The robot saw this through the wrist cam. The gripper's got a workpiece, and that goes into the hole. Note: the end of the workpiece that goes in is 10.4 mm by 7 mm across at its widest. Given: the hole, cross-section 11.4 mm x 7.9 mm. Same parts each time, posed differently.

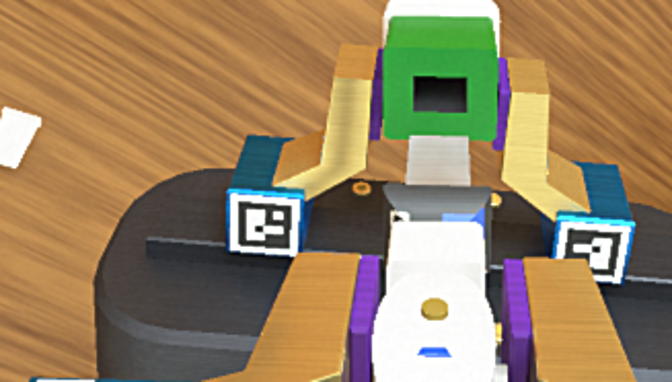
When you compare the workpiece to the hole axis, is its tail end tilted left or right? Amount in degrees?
0°
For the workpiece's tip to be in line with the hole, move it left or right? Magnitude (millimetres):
0.0 mm
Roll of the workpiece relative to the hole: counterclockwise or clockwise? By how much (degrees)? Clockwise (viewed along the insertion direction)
0°
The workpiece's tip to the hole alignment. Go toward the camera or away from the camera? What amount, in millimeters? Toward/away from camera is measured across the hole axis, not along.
0.0 mm
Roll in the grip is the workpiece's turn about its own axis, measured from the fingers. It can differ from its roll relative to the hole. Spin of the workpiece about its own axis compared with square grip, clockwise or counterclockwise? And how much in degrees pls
0°
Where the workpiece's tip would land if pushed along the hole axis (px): (440, 94)

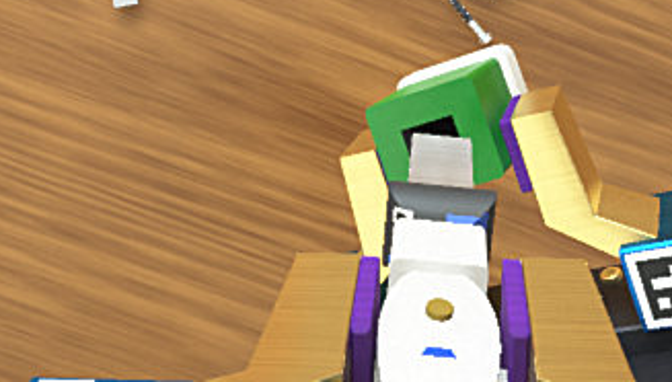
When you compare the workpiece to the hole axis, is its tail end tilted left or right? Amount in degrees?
Right, 17°
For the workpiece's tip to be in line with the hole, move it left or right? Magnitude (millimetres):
Left, 5.8 mm
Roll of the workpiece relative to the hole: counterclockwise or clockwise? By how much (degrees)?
Clockwise, 28°
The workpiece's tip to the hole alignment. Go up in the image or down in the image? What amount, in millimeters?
Down, 2.1 mm
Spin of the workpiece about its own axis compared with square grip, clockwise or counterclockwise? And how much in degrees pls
Clockwise, 5°
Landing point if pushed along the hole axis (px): (461, 134)

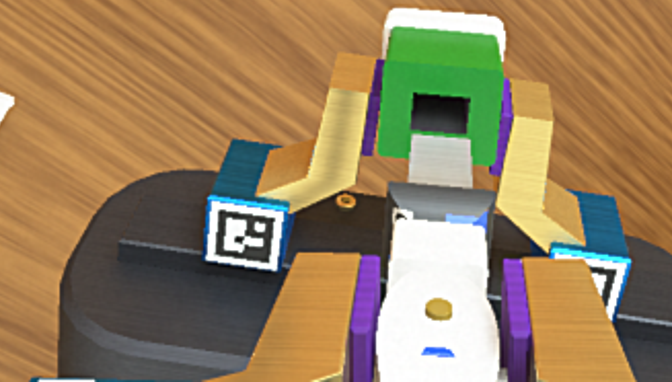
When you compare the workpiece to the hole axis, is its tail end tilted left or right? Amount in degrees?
0°
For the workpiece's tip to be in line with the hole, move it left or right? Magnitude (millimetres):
0.0 mm
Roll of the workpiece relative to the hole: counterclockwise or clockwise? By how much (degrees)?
0°
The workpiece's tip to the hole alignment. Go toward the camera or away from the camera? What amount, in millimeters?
0.0 mm
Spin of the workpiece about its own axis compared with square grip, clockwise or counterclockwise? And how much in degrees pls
Clockwise, 4°
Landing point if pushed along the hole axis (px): (440, 113)

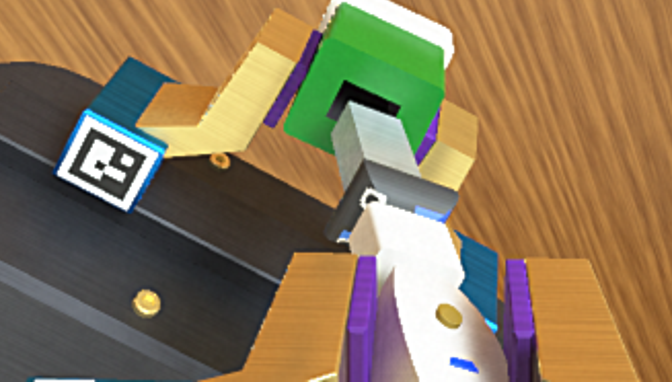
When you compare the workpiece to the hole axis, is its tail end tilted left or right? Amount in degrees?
Right, 15°
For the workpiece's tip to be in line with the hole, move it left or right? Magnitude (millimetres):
Left, 0.8 mm
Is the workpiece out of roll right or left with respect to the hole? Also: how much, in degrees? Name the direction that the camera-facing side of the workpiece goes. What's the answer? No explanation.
Right, 2°
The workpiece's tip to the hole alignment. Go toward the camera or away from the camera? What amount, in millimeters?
Toward, 1.4 mm
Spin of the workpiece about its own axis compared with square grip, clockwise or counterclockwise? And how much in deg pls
Clockwise, 28°
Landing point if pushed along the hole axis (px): (366, 119)

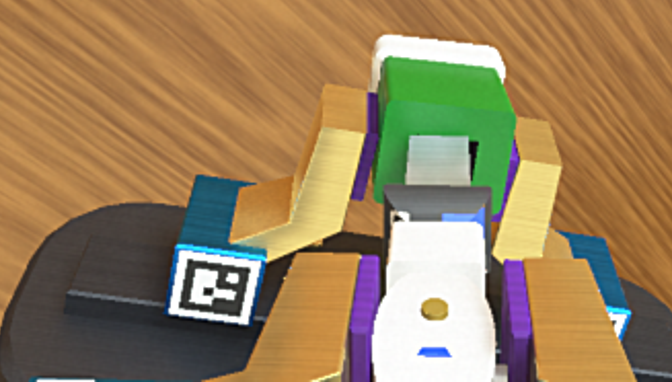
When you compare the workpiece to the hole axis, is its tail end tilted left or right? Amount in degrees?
Left, 6°
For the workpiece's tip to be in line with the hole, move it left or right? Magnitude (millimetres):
Right, 0.9 mm
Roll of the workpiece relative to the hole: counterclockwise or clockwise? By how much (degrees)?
Counterclockwise, 8°
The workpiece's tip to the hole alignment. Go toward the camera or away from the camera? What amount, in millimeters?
Away, 1.6 mm
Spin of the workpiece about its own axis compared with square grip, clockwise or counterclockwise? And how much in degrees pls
0°
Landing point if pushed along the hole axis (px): (438, 151)

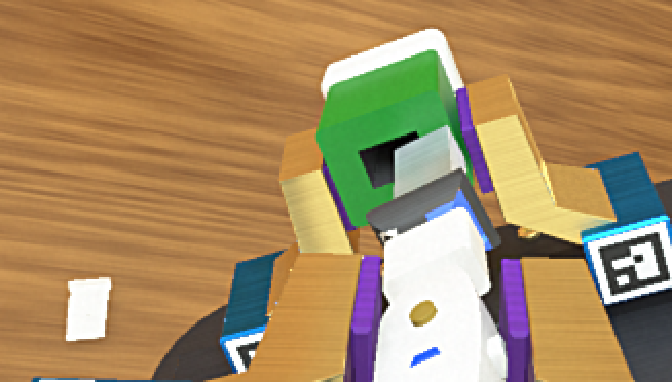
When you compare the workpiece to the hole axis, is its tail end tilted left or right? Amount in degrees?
Right, 1°
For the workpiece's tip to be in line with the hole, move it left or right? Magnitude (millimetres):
Left, 6.2 mm
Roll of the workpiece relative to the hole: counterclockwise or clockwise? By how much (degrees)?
Counterclockwise, 6°
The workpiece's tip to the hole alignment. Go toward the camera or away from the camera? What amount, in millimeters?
Away, 1.9 mm
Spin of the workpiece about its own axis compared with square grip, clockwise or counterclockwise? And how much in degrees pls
Counterclockwise, 27°
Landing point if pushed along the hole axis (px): (429, 151)

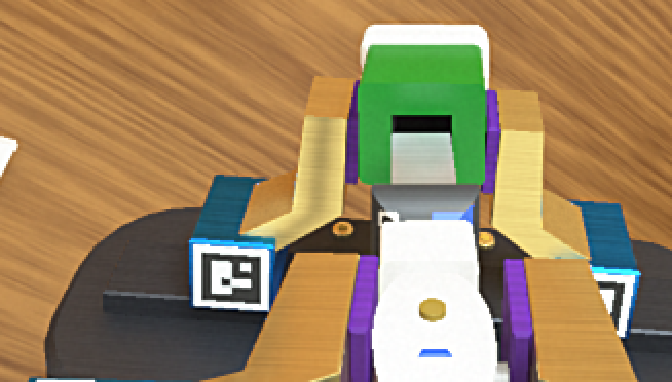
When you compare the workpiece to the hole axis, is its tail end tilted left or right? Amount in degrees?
Right, 3°
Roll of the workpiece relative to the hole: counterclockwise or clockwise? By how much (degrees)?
Clockwise, 1°
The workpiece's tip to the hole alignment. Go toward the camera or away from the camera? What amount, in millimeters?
Away, 0.2 mm
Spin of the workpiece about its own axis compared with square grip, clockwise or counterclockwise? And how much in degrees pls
0°
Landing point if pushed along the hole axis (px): (421, 133)

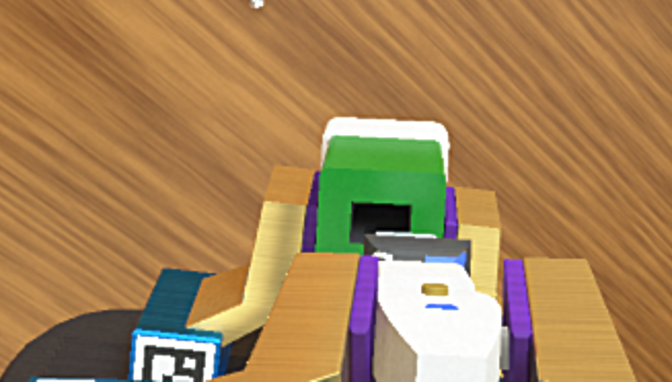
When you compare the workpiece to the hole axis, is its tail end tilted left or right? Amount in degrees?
Right, 4°
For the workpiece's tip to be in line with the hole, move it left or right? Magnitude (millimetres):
Left, 4.5 mm
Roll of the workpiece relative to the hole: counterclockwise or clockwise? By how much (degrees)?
Clockwise, 1°
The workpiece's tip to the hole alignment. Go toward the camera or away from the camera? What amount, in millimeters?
Toward, 1.8 mm
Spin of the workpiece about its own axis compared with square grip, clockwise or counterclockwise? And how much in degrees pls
Clockwise, 3°
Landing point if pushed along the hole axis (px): (404, 234)
